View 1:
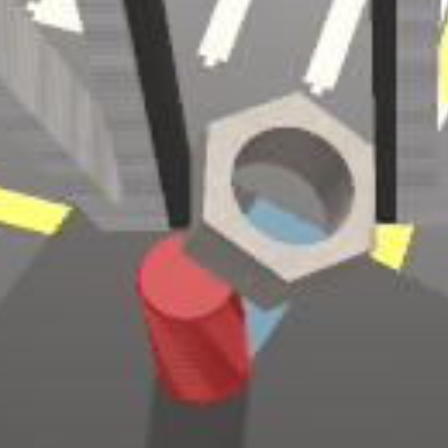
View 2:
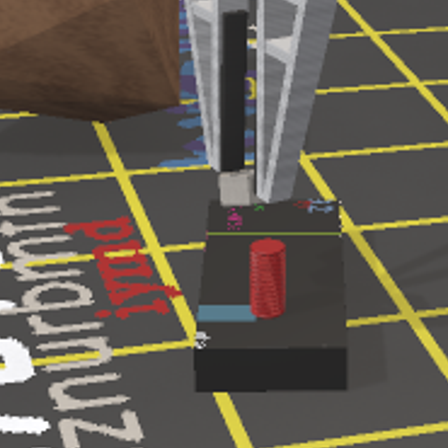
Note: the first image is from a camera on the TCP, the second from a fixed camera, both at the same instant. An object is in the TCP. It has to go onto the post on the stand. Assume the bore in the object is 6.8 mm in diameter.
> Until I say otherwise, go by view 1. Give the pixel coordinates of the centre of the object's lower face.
[268, 220]

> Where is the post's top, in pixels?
[187, 275]

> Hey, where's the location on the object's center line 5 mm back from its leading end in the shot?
[292, 186]

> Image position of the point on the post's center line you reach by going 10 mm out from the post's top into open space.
[172, 192]

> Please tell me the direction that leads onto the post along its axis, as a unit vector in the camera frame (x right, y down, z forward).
[-0.02, 0.43, 0.90]

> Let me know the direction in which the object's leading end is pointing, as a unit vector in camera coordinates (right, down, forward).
[-0.33, 0.33, 0.88]

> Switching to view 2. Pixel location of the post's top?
[267, 245]

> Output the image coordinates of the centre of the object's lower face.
[251, 202]

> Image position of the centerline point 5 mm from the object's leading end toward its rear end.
[248, 173]

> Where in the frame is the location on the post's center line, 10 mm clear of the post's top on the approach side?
[268, 191]

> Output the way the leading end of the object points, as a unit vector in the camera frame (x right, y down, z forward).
[0.08, 0.99, 0.07]

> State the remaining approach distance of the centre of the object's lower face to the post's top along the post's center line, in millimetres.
6.1 mm

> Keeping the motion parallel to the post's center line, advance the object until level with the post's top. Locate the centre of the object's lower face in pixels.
[251, 235]

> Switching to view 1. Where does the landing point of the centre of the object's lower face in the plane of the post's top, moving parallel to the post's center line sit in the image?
[273, 269]

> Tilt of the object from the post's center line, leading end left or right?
Left

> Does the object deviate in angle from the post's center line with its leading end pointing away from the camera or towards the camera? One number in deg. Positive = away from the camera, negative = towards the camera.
8

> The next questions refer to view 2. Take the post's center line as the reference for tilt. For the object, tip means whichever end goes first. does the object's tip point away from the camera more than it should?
no

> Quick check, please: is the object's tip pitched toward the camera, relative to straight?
Yes
